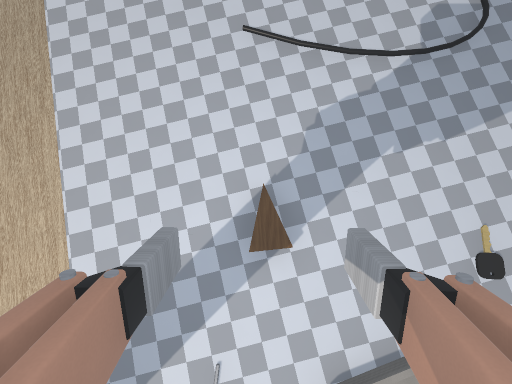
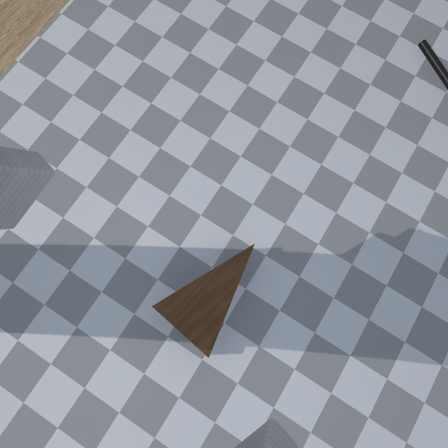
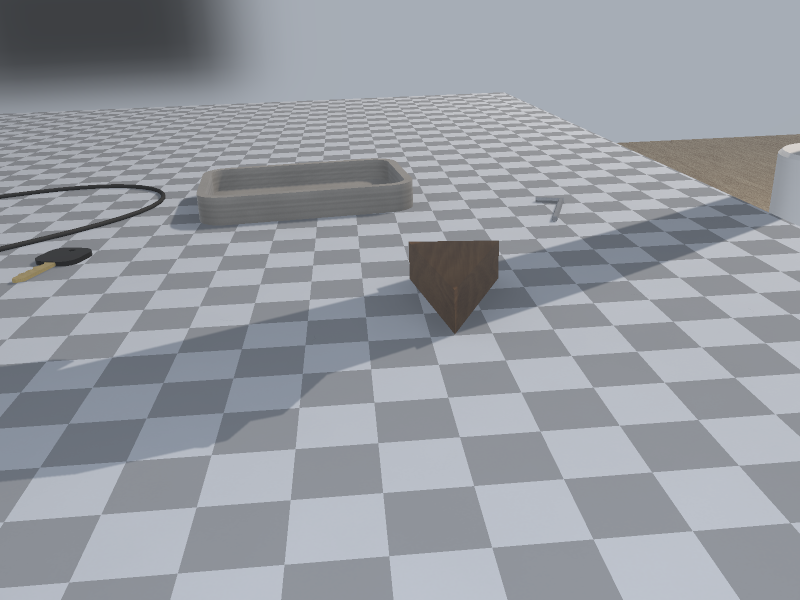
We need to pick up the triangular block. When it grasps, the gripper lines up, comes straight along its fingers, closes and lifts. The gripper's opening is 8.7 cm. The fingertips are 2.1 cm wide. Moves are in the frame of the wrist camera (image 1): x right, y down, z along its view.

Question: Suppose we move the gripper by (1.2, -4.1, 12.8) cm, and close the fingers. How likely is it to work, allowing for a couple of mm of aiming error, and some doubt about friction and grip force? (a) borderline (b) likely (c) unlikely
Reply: a

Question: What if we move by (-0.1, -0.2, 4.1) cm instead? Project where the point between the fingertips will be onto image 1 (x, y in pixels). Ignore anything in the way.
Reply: (259, 231)

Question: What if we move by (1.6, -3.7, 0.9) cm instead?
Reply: (290, 179)

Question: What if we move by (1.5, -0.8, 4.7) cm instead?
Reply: (280, 222)

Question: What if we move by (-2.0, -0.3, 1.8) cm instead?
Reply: (228, 236)
